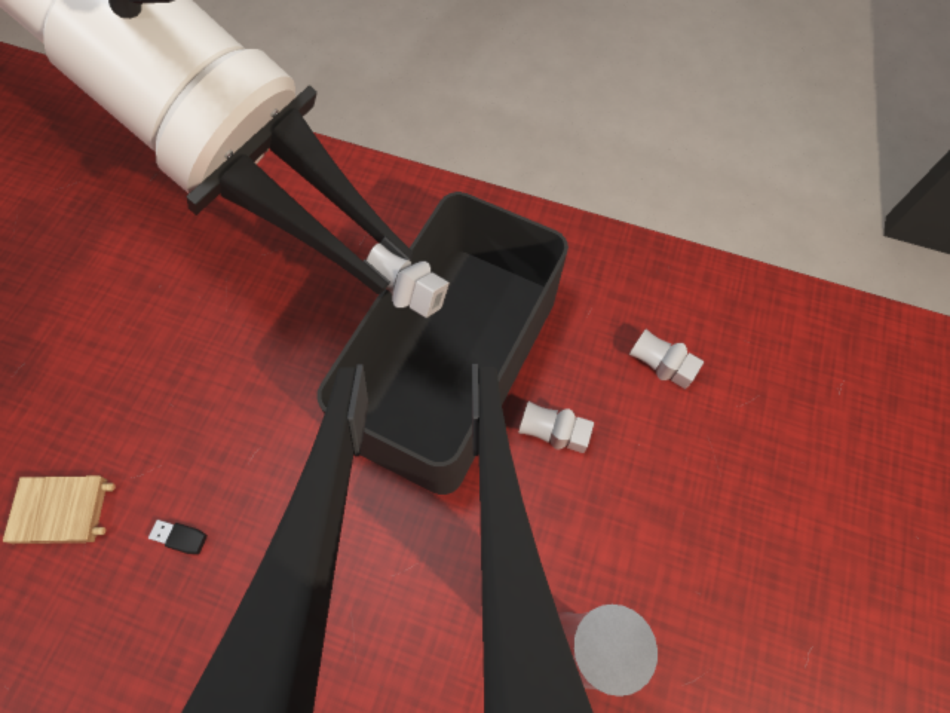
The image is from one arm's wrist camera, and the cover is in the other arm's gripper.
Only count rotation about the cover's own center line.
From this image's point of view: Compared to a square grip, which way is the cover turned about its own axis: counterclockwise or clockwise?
Clockwise
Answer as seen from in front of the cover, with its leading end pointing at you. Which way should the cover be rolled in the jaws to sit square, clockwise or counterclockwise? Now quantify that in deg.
Counterclockwise, 31 degrees
